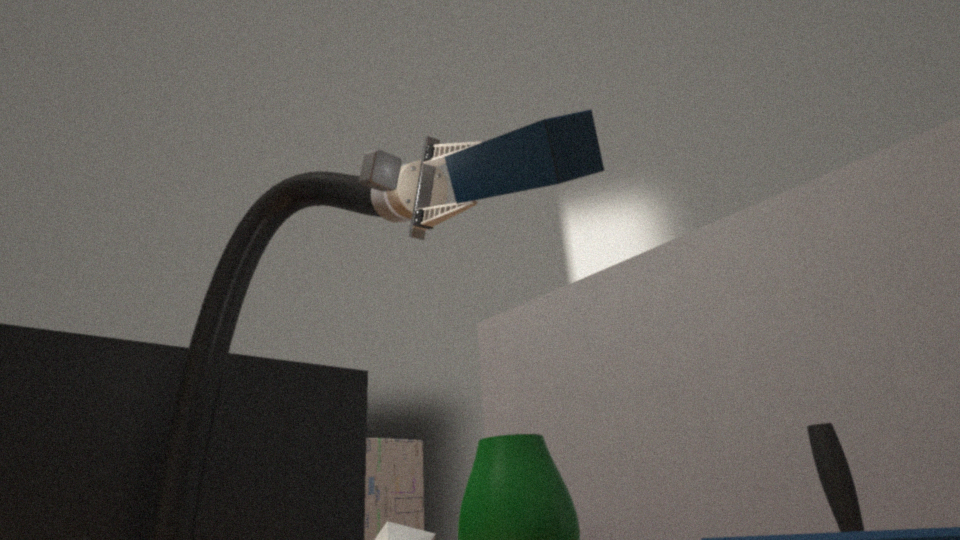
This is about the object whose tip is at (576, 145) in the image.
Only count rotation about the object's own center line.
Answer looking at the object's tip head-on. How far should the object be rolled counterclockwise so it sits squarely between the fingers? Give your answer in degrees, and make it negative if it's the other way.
-27
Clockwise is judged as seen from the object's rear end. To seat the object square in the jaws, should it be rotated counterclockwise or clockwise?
Counterclockwise
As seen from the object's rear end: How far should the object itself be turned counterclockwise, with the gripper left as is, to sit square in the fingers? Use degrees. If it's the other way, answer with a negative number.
27
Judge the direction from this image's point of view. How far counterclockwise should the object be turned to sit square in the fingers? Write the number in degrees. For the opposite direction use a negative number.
-27
